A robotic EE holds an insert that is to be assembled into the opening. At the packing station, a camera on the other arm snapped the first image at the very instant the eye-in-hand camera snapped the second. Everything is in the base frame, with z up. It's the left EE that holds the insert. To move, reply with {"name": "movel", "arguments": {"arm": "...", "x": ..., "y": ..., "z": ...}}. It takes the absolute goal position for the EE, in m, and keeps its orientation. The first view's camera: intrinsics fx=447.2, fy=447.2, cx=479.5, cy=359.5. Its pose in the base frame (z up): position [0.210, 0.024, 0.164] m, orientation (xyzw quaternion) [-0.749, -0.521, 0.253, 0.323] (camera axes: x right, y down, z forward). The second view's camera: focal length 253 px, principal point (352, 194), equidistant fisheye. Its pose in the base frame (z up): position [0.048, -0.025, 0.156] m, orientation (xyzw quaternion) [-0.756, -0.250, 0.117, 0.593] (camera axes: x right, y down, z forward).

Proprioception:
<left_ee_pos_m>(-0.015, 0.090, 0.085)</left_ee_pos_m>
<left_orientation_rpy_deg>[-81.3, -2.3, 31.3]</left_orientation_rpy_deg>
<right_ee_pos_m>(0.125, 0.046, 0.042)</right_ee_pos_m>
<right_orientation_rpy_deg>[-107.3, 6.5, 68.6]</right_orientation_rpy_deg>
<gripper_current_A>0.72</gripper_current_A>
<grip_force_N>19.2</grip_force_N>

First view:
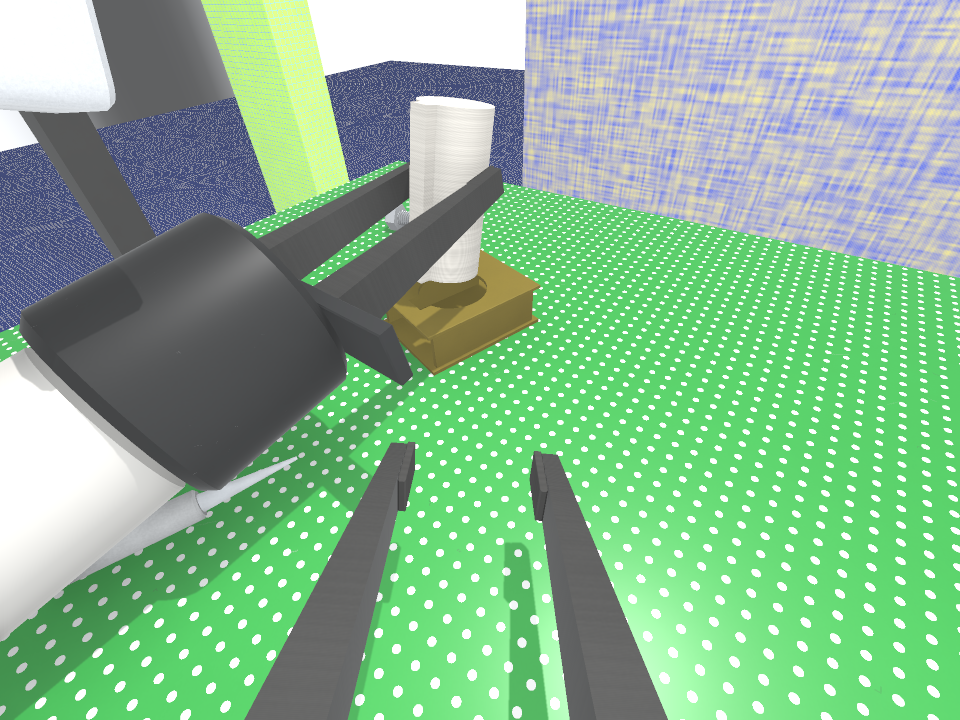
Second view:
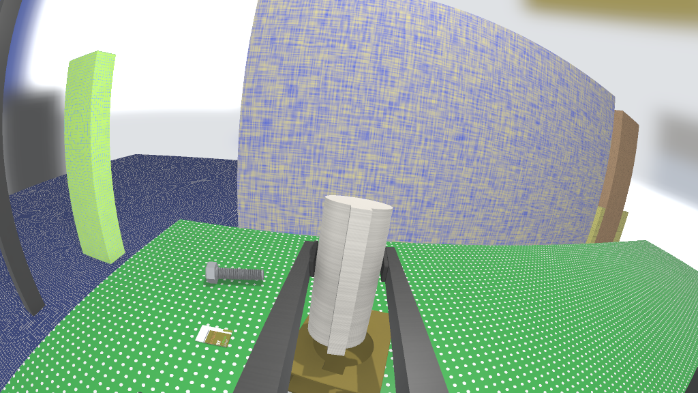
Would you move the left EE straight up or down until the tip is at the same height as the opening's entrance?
{"name": "movel", "arguments": {"arm": "left", "x": -0.015, "y": 0.090, "z": 0.075}}

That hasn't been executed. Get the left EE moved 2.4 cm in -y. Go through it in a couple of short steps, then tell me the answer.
Now at (-0.015, 0.090, 0.085)
Move by (0.000, -0.024, 0.000)
x: -0.015 + 0.000 = -0.015
y: 0.090 - 0.024 = 0.066
z: 0.085 + 0.000 = 0.085
=> {"name": "movel", "arguments": {"arm": "left", "x": -0.015, "y": 0.066, "z": 0.085}}
